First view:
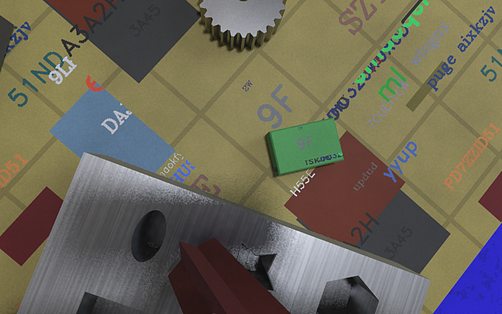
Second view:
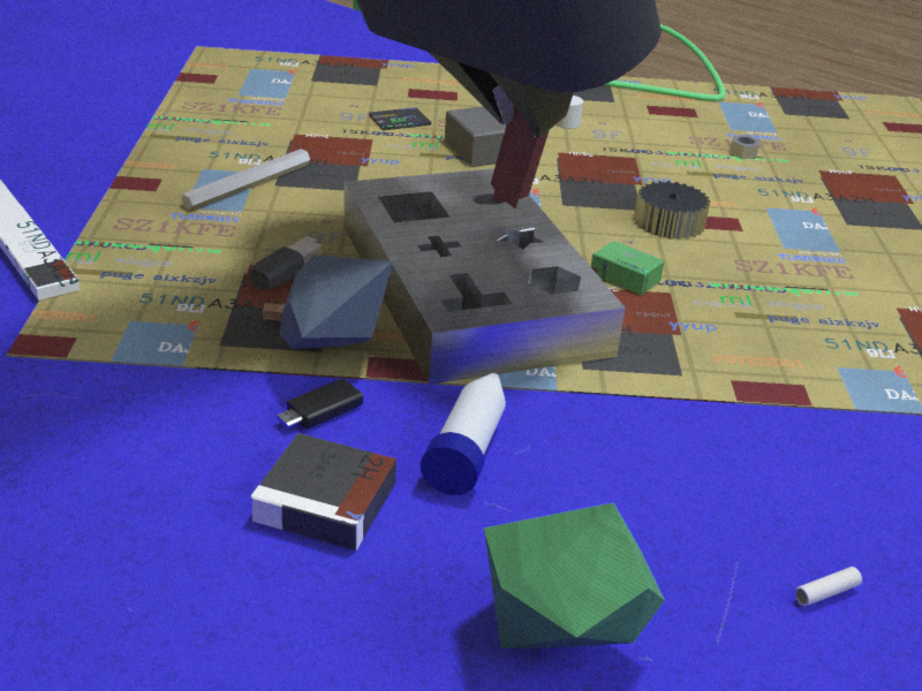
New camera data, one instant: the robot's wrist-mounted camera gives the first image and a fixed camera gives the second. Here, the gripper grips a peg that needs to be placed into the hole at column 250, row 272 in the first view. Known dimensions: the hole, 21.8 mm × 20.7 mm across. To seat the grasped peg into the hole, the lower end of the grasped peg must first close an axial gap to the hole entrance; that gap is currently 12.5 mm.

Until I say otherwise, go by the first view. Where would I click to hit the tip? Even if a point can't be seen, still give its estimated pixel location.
[196, 262]

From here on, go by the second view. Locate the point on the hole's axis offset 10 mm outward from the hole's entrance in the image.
[523, 218]

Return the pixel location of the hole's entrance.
[521, 237]

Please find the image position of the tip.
[508, 193]

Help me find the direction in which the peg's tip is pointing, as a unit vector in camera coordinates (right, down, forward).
[-0.17, 0.60, 0.78]

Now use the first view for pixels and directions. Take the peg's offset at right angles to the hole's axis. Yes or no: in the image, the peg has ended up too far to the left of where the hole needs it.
Yes

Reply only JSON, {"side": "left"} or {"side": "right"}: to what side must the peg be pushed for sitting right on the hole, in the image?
{"side": "right"}

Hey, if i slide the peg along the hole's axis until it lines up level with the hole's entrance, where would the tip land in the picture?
[199, 253]

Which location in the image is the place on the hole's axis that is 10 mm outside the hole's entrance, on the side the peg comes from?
[252, 280]

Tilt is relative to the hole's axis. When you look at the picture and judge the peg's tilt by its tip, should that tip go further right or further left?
The tip should go further right.

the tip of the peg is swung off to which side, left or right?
left

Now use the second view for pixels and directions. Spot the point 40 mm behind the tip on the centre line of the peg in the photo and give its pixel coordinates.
[526, 130]

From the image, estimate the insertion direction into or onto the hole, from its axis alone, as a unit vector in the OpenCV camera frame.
[-0.07, 0.83, 0.55]

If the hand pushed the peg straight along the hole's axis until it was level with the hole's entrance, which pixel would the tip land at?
[505, 217]

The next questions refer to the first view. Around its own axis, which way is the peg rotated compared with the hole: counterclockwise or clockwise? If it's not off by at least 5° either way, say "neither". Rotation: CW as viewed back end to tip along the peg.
counterclockwise

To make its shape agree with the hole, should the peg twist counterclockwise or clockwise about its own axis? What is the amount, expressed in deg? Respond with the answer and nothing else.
clockwise, 21°

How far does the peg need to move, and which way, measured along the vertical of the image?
7 mm toward the bottom

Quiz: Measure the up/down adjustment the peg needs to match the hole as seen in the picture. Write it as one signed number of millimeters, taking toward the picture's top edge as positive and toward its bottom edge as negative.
-7 mm

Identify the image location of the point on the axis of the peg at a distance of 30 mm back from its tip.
[225, 305]

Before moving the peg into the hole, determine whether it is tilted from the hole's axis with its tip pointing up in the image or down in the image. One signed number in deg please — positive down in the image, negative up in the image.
-7

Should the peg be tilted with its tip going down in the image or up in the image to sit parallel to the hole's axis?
down

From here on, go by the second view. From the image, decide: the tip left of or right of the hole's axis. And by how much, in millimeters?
left, 8 mm

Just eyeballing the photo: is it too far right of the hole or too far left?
It's too far left.
